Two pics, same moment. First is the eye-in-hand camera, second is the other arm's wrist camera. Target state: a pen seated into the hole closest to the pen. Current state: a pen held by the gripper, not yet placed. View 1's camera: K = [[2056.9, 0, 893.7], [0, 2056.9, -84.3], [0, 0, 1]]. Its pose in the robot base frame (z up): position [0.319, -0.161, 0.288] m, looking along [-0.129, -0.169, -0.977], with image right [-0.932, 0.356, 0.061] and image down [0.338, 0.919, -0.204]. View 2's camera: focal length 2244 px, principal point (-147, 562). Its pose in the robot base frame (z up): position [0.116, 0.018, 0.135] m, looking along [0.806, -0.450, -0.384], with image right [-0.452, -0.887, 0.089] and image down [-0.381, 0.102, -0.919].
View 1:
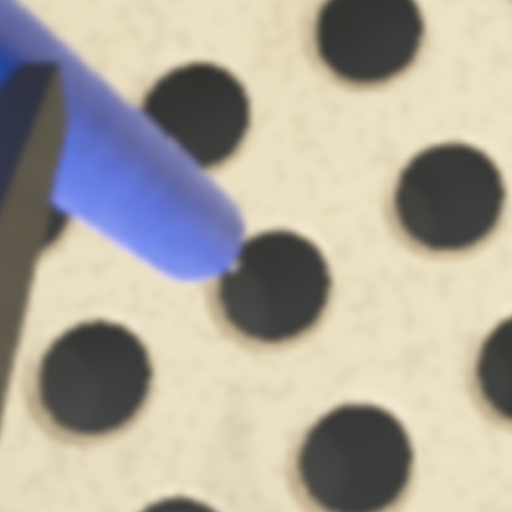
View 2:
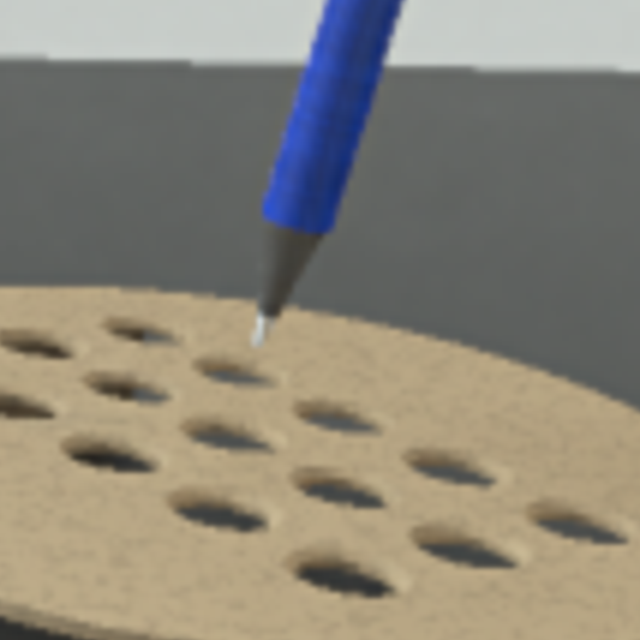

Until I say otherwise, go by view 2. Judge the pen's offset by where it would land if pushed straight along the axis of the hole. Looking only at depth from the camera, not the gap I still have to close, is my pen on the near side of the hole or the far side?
It's on the far side.

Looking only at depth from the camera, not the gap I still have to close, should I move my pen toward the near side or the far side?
Toward the near side.

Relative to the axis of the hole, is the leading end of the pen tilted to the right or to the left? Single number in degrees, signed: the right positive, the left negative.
-7

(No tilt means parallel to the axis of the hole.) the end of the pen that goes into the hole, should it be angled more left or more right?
right

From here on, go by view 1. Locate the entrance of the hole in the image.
(271, 284)

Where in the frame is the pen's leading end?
(232, 263)

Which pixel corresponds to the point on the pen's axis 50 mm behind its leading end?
(119, 173)

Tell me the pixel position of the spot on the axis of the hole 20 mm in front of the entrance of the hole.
(230, 279)

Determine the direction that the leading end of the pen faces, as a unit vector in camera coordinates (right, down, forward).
[-0.09, 0.33, 0.94]

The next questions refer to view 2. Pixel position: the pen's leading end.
(258, 345)

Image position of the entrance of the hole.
(233, 433)

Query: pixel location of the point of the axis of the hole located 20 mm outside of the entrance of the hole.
(254, 307)

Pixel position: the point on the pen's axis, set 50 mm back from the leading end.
(359, 17)

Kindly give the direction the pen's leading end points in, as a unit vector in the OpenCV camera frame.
[-0.22, 0.89, 0.39]

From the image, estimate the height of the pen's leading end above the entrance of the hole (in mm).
13.6 mm

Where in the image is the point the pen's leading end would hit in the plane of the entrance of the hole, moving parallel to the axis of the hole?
(244, 430)

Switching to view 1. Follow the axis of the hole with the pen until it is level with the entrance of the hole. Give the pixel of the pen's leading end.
(260, 267)

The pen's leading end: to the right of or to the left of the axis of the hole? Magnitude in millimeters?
Left, 1.5 mm

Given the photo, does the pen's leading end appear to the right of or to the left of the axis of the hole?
Left
